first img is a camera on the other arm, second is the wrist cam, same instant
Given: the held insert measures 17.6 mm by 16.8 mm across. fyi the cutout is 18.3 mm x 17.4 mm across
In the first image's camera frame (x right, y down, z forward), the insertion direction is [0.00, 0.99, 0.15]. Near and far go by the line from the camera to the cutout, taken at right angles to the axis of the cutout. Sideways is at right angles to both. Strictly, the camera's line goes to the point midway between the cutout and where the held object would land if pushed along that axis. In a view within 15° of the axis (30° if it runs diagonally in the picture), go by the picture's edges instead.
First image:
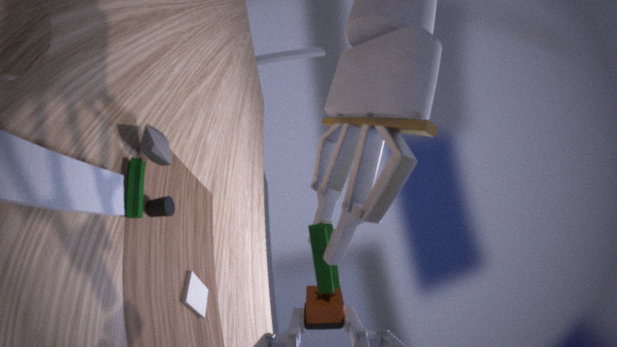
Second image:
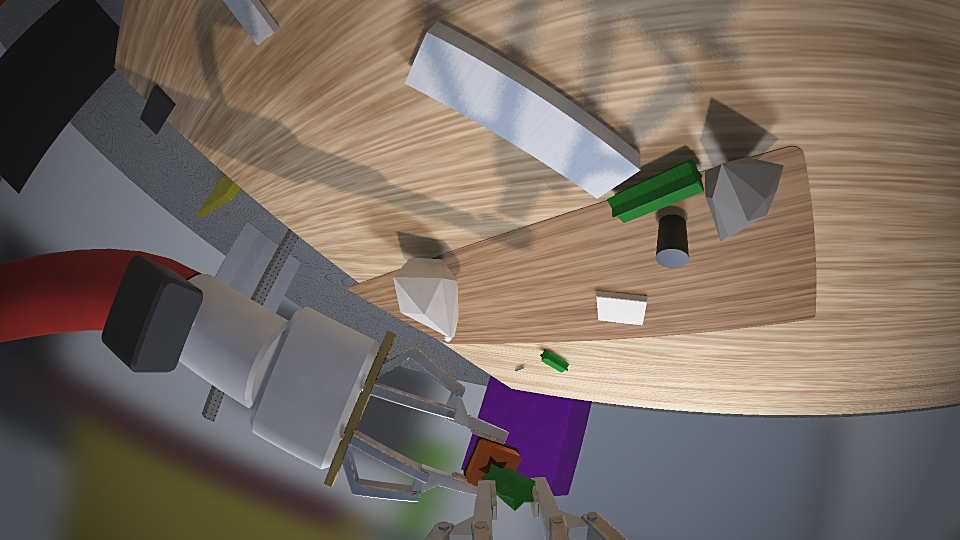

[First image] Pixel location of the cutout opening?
[324, 295]
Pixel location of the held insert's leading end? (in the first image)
[327, 289]
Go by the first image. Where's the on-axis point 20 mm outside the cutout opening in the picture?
[325, 274]
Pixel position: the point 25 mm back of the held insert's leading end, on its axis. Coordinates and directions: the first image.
[324, 261]
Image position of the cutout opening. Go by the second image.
[494, 469]
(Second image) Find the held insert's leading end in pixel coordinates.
[495, 476]
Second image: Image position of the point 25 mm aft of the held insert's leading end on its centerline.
[506, 483]
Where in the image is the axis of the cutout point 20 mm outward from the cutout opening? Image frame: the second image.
[497, 478]
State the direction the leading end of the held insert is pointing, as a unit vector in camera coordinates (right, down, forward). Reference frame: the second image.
[-0.18, 0.38, 0.91]
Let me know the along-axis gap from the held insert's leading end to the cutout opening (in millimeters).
4
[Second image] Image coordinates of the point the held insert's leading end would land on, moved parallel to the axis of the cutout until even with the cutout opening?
[494, 474]
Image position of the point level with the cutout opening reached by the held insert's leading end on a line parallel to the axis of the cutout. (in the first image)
[327, 293]
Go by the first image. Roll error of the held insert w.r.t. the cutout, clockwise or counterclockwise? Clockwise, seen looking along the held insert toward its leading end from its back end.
Counterclockwise
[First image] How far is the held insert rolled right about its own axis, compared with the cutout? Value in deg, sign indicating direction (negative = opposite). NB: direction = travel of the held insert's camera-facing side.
4.2
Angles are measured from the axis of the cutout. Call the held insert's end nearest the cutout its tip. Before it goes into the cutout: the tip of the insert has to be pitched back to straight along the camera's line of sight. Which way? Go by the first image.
Away from the lens
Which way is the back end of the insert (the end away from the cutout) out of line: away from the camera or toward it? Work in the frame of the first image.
Away from the camera
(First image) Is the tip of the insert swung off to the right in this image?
Yes.
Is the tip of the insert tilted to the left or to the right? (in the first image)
The tip is tilted to the right.
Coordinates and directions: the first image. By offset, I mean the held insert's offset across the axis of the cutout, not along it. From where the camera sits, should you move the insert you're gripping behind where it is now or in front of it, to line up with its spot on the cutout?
In front
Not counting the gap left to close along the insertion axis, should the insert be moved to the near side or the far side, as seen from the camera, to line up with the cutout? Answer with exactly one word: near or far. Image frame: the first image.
near
